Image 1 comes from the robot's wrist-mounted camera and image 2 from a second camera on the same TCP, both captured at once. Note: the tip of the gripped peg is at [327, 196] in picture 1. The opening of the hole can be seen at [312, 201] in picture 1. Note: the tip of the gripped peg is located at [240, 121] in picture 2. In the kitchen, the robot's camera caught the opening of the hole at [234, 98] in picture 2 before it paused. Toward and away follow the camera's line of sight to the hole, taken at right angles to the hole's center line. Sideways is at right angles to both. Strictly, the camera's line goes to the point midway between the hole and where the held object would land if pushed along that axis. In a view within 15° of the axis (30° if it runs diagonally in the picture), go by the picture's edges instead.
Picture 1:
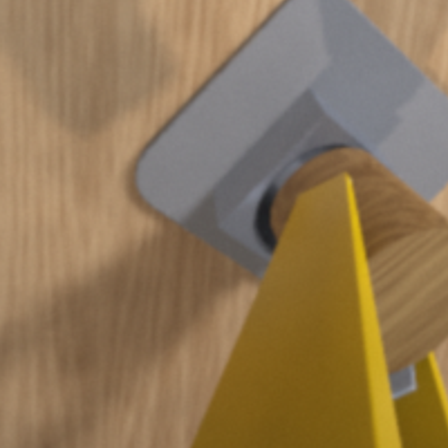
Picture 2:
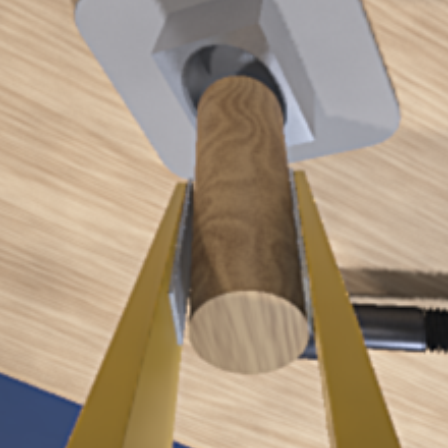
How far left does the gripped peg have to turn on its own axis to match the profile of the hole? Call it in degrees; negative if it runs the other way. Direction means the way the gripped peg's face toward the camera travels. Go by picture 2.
16.8
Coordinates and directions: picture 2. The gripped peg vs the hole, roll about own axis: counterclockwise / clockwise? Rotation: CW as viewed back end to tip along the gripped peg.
clockwise
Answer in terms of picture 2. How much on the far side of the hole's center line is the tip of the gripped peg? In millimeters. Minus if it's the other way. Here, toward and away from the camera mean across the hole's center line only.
3.7
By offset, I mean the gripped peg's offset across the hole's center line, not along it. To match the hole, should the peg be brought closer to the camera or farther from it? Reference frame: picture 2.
Closer
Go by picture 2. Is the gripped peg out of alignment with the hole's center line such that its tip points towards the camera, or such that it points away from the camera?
towards
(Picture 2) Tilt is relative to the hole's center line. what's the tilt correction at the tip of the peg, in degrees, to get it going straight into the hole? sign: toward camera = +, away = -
-3.3°
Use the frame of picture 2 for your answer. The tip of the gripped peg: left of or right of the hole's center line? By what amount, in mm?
2.5 mm right
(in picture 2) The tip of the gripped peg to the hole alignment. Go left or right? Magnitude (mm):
2.5 mm left
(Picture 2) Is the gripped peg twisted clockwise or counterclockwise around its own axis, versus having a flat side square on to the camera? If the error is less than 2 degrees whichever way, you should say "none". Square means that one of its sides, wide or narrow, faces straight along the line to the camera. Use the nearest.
counterclockwise
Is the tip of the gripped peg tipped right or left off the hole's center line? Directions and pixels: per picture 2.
left
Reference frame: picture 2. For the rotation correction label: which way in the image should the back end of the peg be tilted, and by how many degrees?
Left, 9.3°
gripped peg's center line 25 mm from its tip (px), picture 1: [356, 235]
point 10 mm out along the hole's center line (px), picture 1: [321, 221]
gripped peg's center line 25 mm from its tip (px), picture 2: [243, 202]
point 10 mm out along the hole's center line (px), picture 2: [229, 124]
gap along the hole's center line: 4.1 mm
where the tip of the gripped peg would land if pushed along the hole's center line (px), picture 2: [241, 110]
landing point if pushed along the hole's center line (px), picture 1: [323, 189]
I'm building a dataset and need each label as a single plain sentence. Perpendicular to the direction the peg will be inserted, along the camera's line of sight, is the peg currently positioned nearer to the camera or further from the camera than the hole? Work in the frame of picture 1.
It is positioned nearer to the camera.
